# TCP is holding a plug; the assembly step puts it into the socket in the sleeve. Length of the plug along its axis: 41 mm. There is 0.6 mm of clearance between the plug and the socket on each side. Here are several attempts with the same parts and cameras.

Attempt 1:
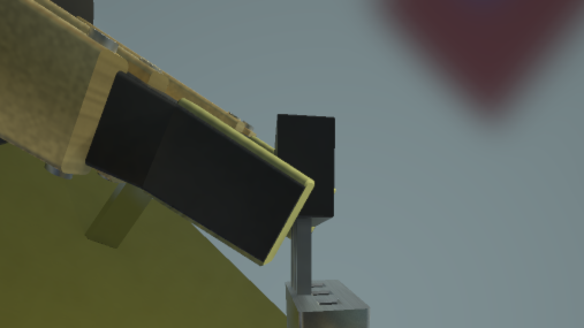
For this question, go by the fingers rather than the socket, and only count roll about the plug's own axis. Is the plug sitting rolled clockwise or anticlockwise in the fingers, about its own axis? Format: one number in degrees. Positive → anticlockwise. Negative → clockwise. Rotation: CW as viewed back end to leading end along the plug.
15
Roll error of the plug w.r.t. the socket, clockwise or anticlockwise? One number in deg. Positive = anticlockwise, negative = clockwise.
-2
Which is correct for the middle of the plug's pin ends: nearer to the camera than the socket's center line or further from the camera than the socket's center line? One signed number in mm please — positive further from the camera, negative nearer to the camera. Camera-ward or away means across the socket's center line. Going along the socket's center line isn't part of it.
-3.3
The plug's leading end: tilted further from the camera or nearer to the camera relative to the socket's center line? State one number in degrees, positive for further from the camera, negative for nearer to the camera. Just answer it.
-6
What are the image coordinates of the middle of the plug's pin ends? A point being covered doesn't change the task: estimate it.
(300, 290)

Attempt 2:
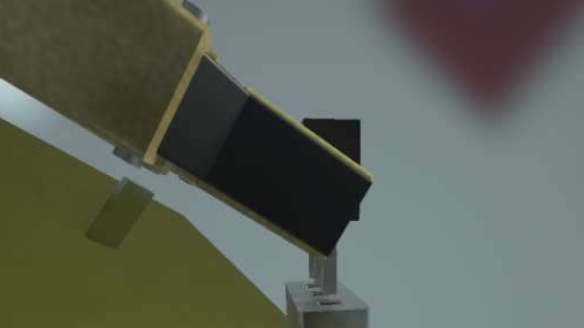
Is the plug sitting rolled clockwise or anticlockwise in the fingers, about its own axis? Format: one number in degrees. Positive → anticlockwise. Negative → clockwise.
0
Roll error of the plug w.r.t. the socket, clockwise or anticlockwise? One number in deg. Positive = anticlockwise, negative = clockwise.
0
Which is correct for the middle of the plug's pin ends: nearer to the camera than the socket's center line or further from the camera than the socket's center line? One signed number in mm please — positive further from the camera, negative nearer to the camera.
0.0
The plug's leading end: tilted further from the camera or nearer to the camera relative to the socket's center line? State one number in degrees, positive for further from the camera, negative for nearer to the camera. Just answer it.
0
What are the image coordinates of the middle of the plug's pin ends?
(321, 284)

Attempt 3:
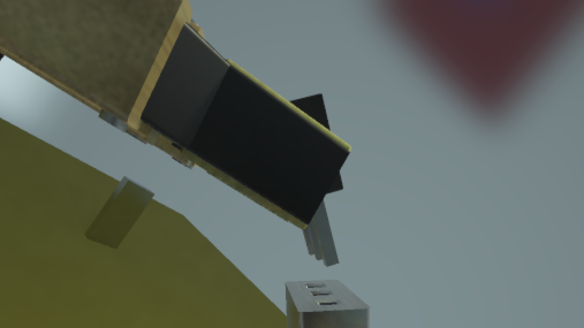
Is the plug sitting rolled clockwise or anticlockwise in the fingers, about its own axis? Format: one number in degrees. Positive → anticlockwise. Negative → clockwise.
3
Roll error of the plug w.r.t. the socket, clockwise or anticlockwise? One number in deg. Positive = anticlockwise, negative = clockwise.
3
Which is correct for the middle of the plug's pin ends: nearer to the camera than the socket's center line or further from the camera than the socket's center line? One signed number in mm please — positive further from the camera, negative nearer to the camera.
8.4
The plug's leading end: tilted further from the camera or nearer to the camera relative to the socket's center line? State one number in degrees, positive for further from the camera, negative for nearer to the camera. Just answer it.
4
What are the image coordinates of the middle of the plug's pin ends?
(322, 258)

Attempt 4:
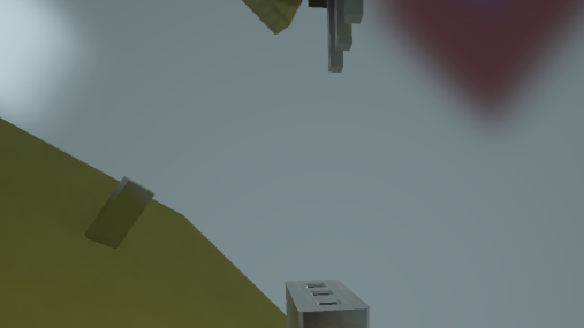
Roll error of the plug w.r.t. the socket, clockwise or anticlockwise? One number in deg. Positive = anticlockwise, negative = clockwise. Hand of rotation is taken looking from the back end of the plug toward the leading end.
-2
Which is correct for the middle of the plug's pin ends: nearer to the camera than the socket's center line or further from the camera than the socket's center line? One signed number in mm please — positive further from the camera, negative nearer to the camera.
0.7
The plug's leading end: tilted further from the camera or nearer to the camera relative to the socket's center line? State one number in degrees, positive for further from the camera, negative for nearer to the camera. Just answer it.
-8
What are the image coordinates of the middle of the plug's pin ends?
(343, 47)
